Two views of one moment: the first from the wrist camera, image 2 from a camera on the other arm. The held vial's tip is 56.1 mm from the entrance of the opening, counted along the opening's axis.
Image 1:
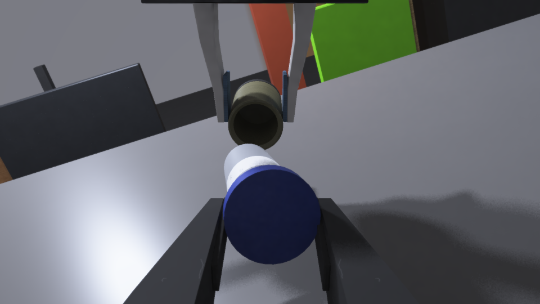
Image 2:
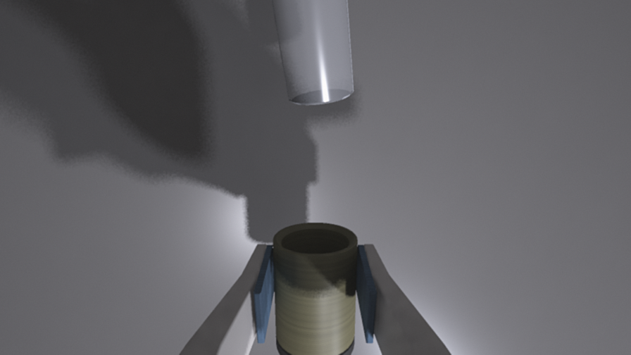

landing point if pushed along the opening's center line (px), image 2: (320, 235)
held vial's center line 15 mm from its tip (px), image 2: (315, 54)
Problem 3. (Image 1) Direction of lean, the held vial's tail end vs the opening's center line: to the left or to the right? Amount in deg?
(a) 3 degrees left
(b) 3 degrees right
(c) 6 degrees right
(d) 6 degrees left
c
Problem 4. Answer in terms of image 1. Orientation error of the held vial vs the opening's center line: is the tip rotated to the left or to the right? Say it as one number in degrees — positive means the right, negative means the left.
-6
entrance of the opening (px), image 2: (315, 236)
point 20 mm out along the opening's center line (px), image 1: (254, 138)
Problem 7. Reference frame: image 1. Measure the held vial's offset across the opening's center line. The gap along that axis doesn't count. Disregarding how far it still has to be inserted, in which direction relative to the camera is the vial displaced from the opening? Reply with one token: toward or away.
away
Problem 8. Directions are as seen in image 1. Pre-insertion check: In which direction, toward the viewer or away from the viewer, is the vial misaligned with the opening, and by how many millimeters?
Away from the viewer, 2 mm
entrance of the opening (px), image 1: (255, 126)
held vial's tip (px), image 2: (320, 96)
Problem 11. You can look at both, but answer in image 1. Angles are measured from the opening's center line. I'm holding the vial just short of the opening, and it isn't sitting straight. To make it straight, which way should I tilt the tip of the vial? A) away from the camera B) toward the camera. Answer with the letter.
B
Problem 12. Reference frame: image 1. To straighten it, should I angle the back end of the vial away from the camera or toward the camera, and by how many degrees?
Away from the camera, 17 degrees
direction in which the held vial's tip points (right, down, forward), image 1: [-0.13, -0.13, 0.98]
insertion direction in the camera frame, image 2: [0.00, 0.98, 0.21]
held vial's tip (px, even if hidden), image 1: (248, 167)
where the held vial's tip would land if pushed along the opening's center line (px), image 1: (252, 128)
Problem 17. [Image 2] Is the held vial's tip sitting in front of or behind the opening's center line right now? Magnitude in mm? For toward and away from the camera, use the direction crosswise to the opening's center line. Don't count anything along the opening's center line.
2 mm behind
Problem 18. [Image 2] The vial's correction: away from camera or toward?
Toward the camera.
